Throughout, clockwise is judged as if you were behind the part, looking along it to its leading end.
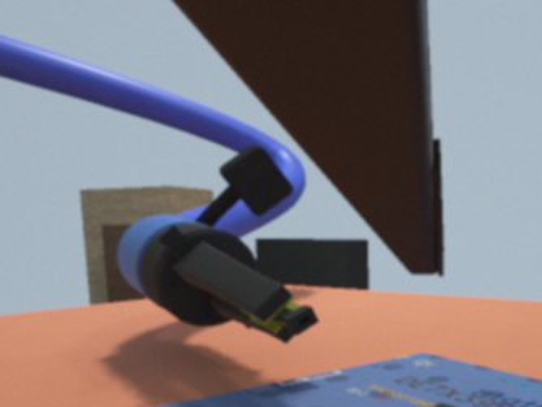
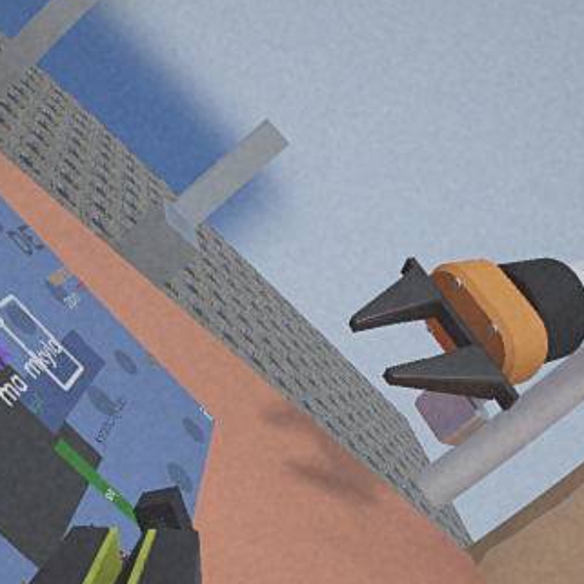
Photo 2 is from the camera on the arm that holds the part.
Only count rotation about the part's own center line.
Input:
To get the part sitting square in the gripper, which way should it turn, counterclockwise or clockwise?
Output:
clockwise
